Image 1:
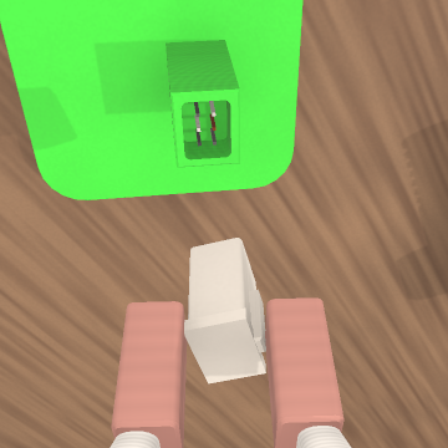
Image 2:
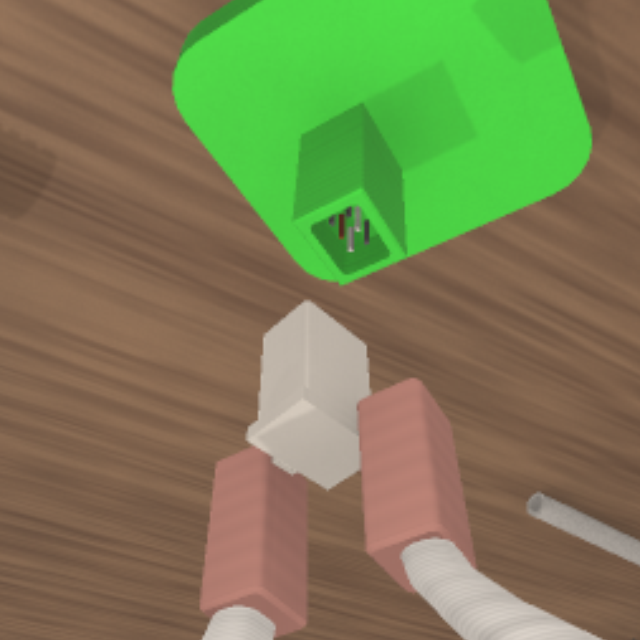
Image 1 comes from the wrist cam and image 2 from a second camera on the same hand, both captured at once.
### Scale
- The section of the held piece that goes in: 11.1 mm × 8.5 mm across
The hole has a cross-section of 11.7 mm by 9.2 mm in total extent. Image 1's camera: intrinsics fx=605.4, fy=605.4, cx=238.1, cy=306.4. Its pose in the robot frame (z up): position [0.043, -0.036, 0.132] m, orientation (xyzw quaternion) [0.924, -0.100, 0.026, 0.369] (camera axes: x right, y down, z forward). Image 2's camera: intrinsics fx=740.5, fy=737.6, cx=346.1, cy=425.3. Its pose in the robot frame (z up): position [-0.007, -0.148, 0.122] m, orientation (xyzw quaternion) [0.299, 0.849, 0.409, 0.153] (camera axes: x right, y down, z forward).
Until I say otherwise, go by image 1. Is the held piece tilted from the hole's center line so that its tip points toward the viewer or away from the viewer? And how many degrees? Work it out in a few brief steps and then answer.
If it were straight, the held piece would be seen about 39° from end-on
It's seen about 42° from end-on
Its tail end leans 42 - 39 = 3° away from the viewer, so its tip points toward the viewer
=> toward, 3°

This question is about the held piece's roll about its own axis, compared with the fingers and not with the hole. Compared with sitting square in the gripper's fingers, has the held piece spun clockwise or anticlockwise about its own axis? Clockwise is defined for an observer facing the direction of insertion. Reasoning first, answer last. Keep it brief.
Across its tip, its midline runs from (199, 271) to (249, 260)
Square in the fingers, that would run from (198, 266) to (249, 265)
So it's rolled about 14° anticlockwise
=> anticlockwise

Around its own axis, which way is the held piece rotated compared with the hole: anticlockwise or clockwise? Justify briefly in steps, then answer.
Across its tip, its midline runs from (199, 271) to (249, 260)
Matched to the hole, that would run from (198, 266) to (249, 265)
So it's rolled about 14° anticlockwise
=> anticlockwise

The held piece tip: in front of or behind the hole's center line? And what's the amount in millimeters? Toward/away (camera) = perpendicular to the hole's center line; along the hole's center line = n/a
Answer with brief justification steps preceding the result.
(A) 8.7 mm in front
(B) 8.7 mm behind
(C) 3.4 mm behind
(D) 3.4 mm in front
Image 1: tip at (223, 266), hole at (207, 130)
Image 2: tip at (315, 340), hole at (350, 241)
Let g be the gap along the axis, d the offset away from image 1's camera, and s the offset to the right in image 1
s ≈ -1.1 mm
In image 1 it looks 21.4 mm out along the axis: 0.45 g + 0.89 d + 0.01 s = 21.4
In image 2 it looks 12.5 mm out along the axis: 0.61 g - 0.63 d + 0.48 s = 12.5
Solving: g = 30.4 mm, d = 8.7 mm
=> B

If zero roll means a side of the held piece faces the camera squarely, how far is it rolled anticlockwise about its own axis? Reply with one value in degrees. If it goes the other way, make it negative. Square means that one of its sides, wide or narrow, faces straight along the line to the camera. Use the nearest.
14
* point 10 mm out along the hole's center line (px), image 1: (211, 156)
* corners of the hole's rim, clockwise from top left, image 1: (180, 102), (230, 99), (231, 156), (185, 160)
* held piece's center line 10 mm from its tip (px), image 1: (225, 310)
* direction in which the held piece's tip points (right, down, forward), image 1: [-0.03, -0.72, 0.69]
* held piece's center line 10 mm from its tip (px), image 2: (315, 394)
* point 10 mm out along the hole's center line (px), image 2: (350, 282)
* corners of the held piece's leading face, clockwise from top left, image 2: (261, 336), (307, 297), (369, 345), (323, 380)
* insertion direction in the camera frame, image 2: [0.01, -0.78, 0.62]
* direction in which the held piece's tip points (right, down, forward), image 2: [-0.03, -0.72, 0.69]
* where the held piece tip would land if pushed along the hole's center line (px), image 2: (323, 200)
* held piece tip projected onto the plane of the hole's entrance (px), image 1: (208, 171)

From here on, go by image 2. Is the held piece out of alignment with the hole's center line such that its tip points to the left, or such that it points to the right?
left

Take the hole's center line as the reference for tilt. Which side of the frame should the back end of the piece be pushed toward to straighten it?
Left
